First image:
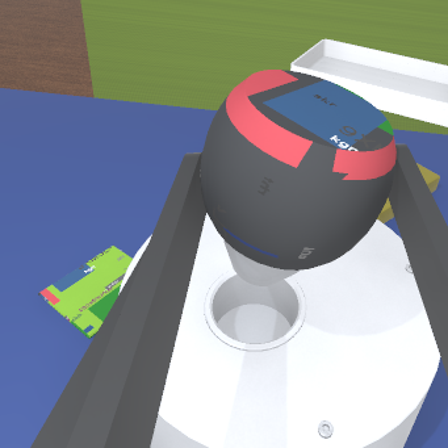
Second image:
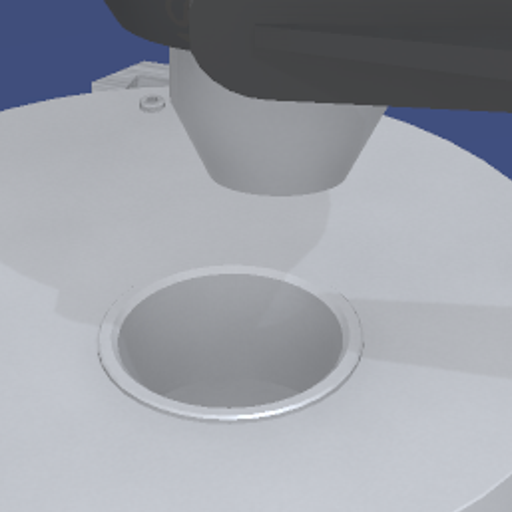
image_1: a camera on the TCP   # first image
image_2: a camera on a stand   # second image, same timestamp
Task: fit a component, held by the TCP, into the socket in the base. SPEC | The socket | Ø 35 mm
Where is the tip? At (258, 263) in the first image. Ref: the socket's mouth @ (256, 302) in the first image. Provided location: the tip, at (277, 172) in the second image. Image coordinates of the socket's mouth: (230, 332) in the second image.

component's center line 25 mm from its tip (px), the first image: (279, 211)
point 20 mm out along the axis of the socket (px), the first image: (259, 266)
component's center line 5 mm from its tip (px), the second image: (278, 138)
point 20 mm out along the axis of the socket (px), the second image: (227, 223)
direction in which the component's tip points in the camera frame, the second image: [0.00, 0.87, 0.49]
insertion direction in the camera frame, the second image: [0.03, 0.75, 0.66]
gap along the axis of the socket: 29.4 mm
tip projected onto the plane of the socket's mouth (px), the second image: (277, 337)
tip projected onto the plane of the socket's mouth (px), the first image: (254, 317)
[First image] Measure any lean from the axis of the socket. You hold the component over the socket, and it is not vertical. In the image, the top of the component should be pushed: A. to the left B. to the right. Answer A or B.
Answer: A
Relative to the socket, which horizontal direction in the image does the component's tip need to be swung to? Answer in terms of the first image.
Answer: Right
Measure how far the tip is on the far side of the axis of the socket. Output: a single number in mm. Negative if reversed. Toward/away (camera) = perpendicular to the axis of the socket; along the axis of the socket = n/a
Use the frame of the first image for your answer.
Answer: -7.4
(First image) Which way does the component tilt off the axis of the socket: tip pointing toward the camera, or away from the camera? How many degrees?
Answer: 0°
